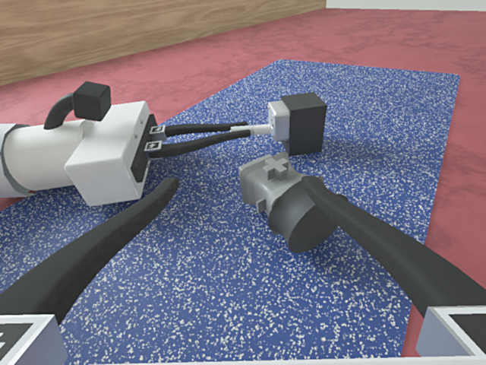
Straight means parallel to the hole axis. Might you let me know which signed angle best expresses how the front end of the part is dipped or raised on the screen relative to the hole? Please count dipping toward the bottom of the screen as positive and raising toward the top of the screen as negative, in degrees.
+4°

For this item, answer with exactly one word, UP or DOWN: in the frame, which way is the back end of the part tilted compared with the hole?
UP

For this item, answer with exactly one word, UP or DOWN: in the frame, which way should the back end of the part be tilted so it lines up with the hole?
DOWN

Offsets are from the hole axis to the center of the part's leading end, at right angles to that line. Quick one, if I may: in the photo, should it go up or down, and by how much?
Up, 5.3 mm

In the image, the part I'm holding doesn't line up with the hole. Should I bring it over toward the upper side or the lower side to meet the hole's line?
upper
